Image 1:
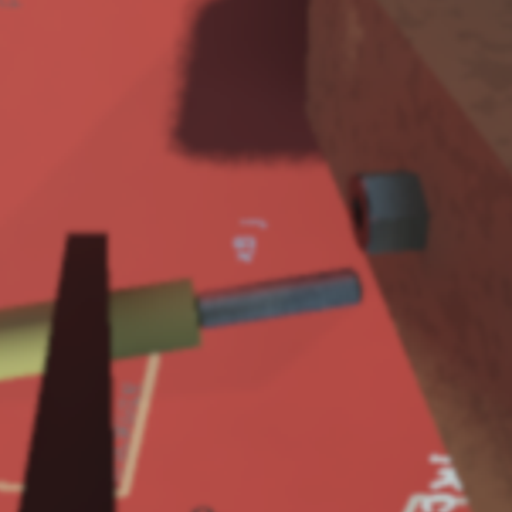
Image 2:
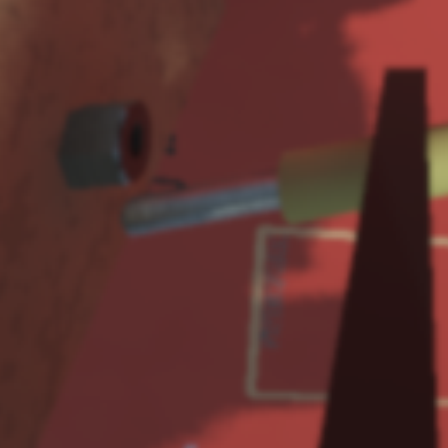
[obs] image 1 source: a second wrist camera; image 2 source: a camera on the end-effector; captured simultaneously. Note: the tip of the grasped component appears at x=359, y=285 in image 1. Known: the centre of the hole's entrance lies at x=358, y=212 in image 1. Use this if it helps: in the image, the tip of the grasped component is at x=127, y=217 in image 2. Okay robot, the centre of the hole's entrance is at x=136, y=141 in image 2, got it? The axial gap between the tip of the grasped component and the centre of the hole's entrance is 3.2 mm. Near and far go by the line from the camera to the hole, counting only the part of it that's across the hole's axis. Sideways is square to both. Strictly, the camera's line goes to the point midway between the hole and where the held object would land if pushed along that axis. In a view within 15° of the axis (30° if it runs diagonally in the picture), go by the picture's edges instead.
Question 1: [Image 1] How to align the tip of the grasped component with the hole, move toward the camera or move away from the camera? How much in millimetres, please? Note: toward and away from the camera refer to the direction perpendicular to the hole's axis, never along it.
8.6 mm away

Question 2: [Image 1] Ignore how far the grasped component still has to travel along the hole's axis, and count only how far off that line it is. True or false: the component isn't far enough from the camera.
True

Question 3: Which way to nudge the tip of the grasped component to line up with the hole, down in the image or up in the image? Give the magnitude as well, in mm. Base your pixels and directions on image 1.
8.0 mm up

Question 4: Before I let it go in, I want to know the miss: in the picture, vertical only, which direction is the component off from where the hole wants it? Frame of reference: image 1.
Down

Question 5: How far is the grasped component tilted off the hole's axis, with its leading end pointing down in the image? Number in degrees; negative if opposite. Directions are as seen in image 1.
-5

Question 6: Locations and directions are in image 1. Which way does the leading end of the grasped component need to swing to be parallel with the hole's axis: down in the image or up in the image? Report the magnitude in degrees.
5 degrees down

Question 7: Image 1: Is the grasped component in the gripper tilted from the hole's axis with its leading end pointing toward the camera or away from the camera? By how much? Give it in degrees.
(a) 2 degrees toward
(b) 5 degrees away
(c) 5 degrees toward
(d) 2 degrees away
c

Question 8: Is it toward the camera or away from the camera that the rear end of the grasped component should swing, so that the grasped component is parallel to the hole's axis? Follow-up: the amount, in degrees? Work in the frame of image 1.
5 degrees toward
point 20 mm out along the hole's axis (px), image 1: x=195, y=224
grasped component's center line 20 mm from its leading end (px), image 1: x=178, y=314
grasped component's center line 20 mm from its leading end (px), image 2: x=307, y=183
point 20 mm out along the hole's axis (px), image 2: x=299, y=127
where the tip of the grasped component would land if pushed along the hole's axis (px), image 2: x=98, y=219
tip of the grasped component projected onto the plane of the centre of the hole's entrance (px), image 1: x=388, y=282

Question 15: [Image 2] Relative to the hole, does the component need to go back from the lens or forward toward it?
Back from the lens, 8.5 mm.

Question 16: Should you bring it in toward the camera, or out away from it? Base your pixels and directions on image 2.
Out away from it

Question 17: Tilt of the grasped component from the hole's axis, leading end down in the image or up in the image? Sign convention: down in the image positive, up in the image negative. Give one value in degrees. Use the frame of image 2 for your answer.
5

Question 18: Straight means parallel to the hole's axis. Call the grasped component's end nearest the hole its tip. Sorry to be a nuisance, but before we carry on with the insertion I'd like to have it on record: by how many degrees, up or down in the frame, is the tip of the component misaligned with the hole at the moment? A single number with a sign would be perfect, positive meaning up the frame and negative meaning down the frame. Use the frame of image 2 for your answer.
-5°
